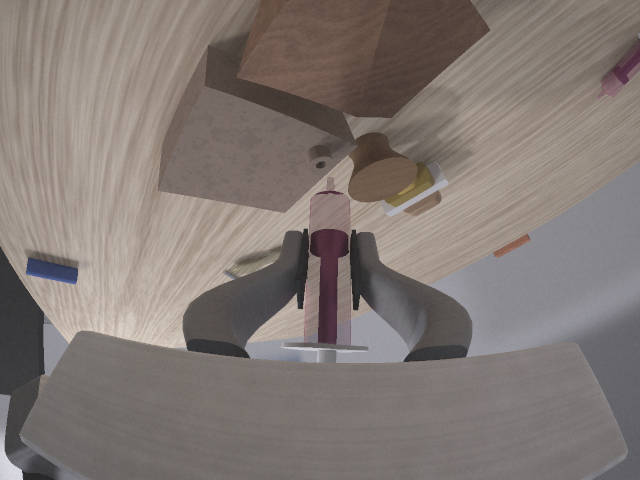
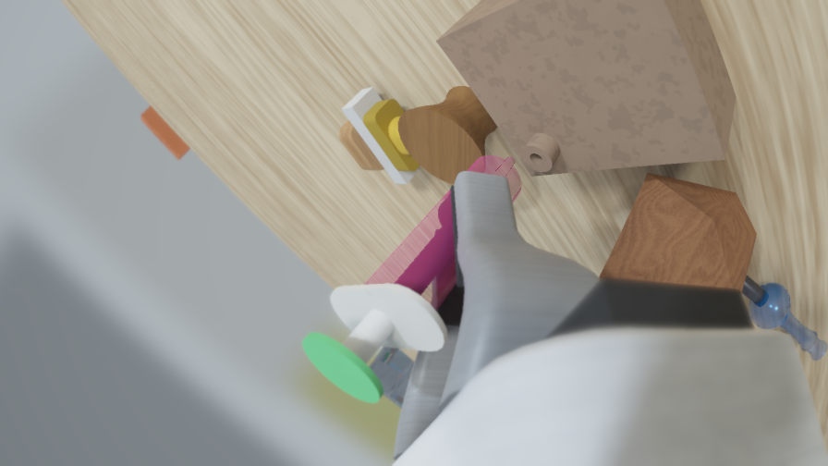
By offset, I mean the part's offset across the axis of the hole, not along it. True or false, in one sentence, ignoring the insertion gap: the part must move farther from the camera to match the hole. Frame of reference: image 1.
False, it must not move farther from the camera.
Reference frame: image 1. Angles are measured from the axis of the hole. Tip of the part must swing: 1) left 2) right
1
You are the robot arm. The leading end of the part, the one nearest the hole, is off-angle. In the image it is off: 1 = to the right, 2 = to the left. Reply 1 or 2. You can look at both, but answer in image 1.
1
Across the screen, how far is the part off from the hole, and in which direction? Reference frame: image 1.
2.0 mm to the right
